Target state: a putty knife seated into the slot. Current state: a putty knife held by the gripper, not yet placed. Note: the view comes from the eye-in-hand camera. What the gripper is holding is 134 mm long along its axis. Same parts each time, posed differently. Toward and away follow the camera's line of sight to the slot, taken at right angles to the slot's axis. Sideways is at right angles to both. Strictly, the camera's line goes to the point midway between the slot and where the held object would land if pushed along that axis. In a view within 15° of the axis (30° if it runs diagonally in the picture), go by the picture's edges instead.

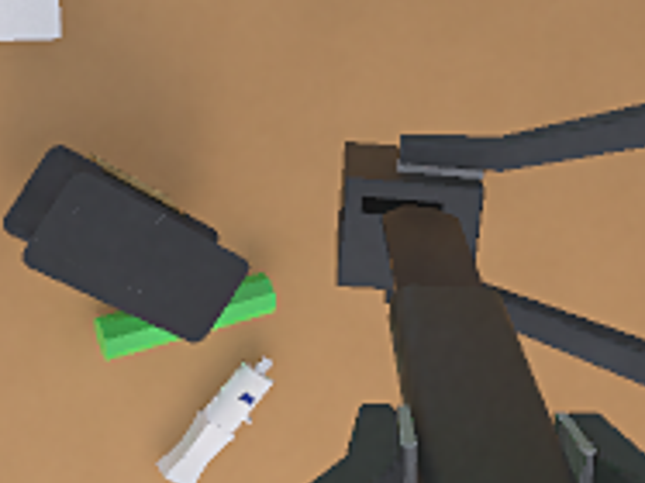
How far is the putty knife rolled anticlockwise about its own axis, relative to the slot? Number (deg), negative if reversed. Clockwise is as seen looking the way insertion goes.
2

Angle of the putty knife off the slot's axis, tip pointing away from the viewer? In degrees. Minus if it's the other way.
-3

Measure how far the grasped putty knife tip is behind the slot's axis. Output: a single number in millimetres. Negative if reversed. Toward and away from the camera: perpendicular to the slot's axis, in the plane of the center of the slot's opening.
-3.1

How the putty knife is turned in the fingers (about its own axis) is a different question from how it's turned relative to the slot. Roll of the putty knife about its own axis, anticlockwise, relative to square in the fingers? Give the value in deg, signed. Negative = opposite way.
0

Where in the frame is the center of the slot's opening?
(402, 208)

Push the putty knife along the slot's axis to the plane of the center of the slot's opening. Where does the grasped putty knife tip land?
(413, 193)

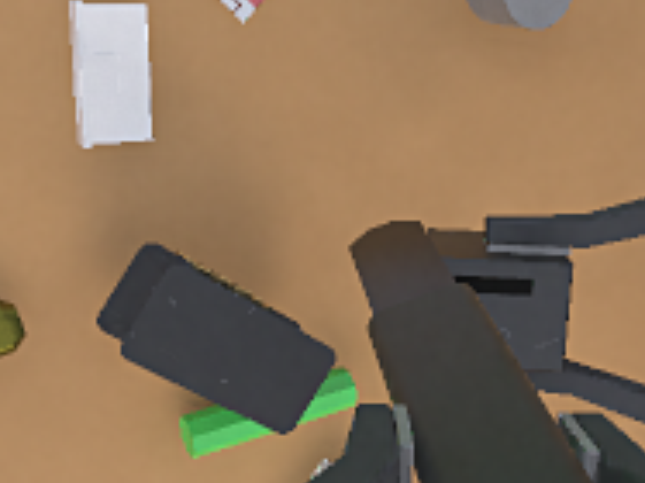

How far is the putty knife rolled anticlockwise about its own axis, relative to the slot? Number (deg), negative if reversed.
22

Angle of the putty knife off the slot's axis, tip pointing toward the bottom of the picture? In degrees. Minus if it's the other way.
-7

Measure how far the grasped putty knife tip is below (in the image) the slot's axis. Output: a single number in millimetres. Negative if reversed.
-17.3

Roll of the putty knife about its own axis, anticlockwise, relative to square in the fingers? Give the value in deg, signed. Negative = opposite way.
21

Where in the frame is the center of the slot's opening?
(493, 285)

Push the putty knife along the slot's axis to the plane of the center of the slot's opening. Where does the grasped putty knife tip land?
(379, 218)

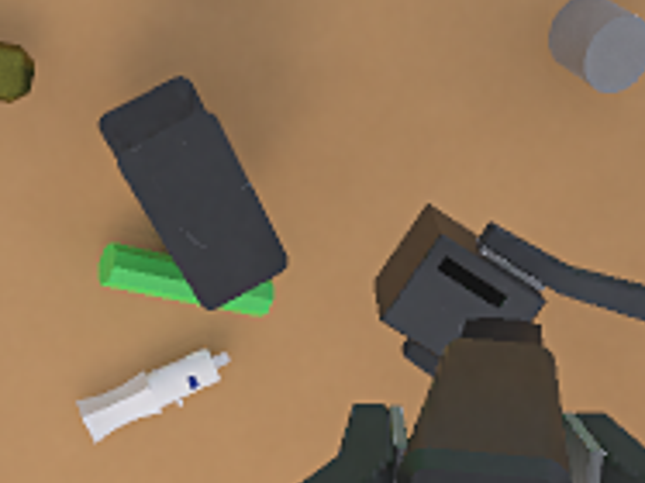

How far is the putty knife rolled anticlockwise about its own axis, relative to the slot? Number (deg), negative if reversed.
31

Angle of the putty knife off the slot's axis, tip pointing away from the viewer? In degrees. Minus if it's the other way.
13

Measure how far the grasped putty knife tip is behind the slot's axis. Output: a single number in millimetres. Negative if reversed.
3.8

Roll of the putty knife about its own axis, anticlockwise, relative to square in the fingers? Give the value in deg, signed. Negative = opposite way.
0

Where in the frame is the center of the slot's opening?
(472, 283)

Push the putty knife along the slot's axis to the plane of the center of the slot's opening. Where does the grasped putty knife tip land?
(489, 290)

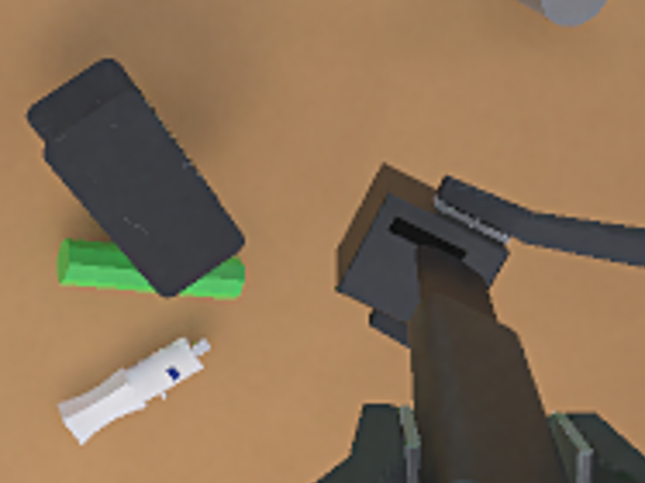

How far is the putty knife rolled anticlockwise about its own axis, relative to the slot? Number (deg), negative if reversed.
0

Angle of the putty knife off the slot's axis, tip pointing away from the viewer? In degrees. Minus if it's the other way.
2

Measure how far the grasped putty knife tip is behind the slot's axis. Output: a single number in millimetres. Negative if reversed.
1.6

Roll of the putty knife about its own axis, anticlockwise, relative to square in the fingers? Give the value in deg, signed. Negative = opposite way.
-25

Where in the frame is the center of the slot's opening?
(428, 241)

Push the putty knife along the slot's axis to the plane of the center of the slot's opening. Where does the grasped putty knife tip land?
(444, 242)

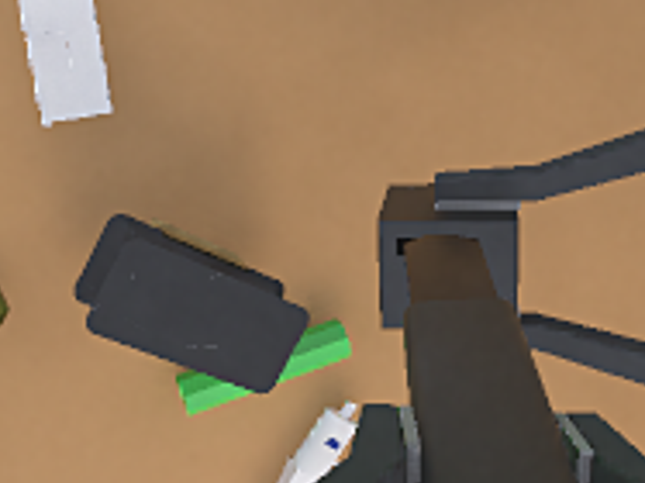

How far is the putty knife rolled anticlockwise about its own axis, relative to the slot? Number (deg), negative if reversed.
0

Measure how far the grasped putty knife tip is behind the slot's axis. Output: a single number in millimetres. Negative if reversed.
-5.0

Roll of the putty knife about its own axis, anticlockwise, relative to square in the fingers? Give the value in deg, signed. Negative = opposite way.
5

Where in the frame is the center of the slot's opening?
(437, 246)

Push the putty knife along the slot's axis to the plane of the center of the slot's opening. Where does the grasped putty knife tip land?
(440, 227)

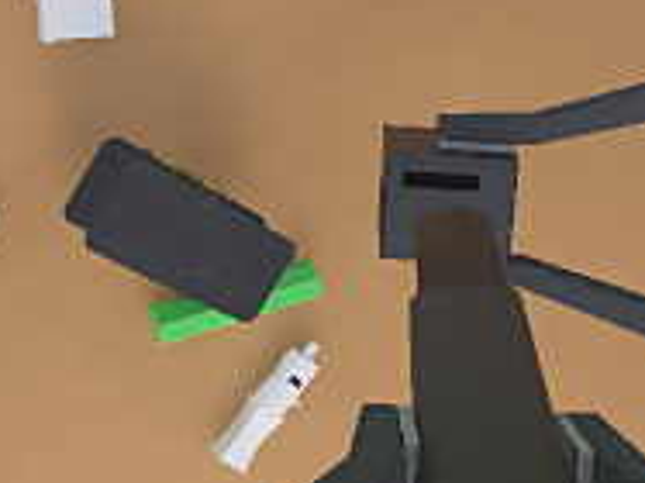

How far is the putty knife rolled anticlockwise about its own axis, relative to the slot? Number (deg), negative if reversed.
7

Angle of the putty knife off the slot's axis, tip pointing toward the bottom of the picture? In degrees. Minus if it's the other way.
-4

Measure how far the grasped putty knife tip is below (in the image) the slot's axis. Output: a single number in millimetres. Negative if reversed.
0.0

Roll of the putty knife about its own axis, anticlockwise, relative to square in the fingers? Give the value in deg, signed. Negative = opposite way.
7

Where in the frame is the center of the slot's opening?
(440, 181)

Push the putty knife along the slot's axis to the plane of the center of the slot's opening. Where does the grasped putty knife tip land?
(442, 181)

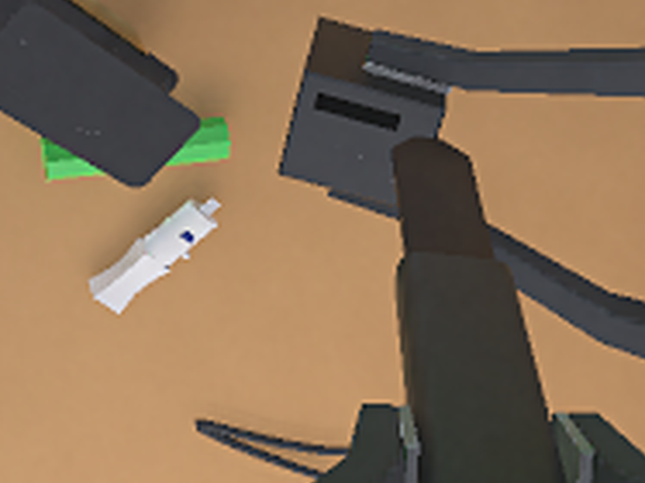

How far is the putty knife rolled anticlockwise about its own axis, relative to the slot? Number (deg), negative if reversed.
7

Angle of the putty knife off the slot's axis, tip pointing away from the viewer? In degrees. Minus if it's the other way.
-1

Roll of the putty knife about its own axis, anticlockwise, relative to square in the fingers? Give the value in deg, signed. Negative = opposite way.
-5

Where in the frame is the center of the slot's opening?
(357, 112)

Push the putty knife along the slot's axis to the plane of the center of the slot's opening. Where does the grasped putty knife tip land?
(428, 118)

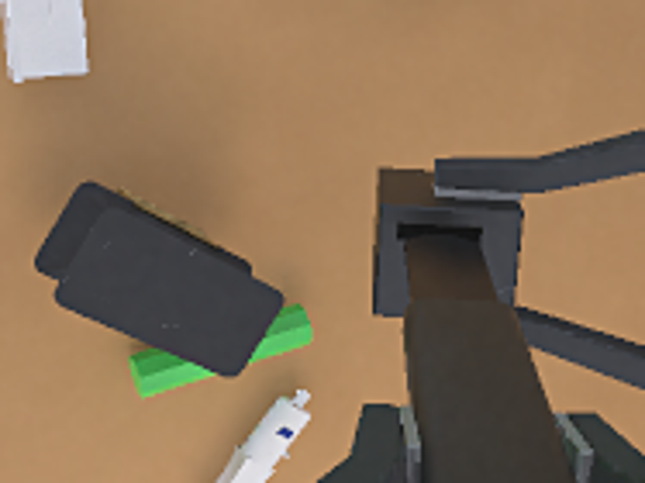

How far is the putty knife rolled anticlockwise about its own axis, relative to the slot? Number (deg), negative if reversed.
0

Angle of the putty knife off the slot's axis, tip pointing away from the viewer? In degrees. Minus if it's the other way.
0

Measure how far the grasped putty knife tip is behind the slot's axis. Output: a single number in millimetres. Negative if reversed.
0.0

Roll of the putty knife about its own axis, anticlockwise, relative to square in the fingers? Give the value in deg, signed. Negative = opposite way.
0

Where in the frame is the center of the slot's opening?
(439, 234)

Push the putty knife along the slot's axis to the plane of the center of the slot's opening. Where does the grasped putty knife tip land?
(439, 234)
